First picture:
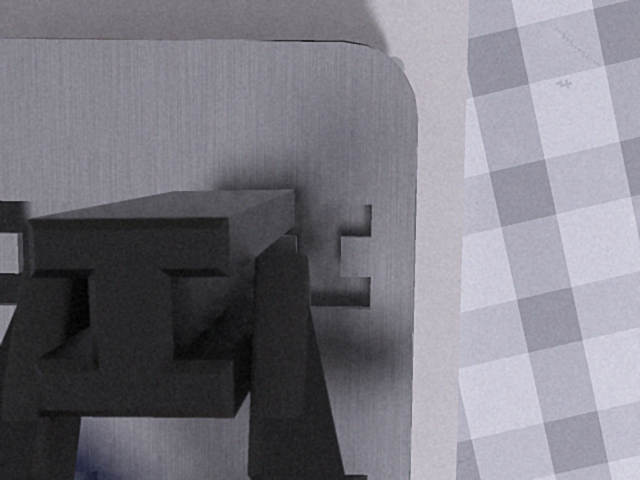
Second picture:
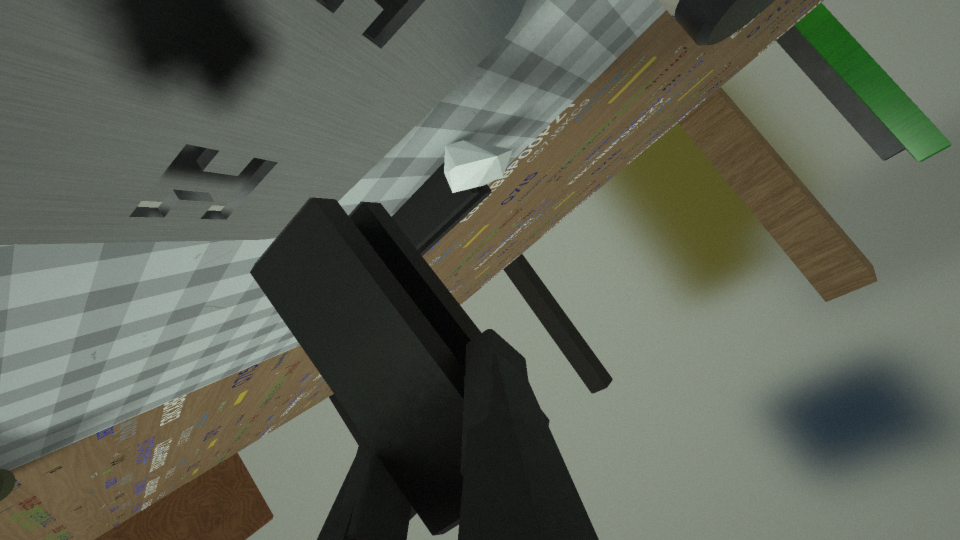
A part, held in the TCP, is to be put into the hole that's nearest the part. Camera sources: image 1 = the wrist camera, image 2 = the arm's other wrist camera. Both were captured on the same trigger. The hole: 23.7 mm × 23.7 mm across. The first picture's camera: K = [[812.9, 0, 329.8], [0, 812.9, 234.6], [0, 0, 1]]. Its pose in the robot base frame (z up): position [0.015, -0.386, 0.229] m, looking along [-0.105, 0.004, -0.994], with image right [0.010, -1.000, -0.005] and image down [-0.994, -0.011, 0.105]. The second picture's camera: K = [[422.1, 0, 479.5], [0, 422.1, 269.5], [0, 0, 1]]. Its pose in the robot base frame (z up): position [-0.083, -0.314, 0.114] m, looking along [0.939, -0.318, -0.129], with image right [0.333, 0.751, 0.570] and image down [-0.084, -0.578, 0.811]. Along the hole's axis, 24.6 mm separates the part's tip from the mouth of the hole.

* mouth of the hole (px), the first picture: (318, 256)
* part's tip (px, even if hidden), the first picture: (236, 249)
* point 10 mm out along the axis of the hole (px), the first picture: (317, 263)
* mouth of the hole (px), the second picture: (209, 187)
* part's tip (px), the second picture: (317, 231)
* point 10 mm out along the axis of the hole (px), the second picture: (229, 221)
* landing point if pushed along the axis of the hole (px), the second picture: (262, 147)
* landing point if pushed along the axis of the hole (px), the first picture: (249, 236)
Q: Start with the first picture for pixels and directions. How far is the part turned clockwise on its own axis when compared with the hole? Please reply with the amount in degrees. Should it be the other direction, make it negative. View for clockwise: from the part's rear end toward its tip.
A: -1.5
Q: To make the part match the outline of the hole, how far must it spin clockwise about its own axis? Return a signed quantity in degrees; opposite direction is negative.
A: 1.5
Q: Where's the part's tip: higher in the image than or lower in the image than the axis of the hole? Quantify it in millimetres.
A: 4.6 mm higher
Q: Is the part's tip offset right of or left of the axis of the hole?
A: left
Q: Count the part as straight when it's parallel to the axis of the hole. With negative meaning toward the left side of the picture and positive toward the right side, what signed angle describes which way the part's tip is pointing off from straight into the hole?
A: +3.7°
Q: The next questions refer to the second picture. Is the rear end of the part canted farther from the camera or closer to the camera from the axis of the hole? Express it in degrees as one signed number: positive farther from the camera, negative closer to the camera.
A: -2.3
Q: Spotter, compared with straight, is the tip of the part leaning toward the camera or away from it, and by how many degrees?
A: Away from the camera, 2.3°
